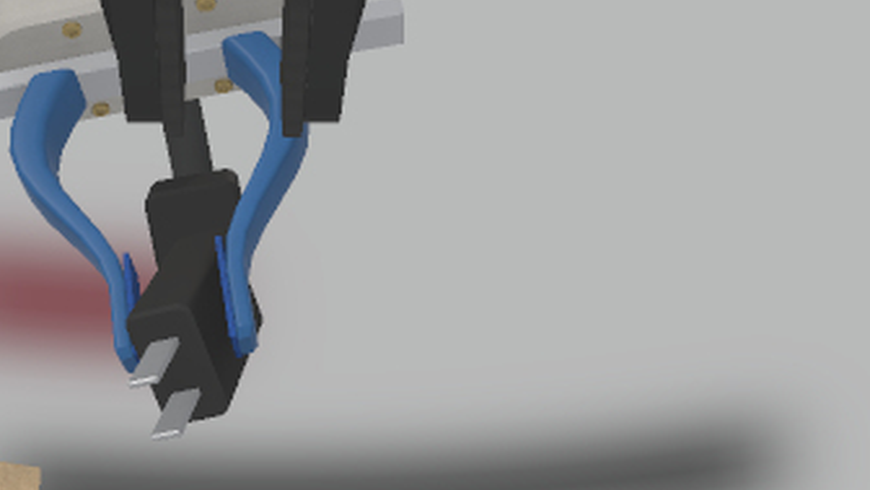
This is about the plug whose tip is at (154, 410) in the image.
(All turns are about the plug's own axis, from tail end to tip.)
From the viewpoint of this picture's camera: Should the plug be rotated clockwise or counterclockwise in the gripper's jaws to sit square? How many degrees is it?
9.4° clockwise
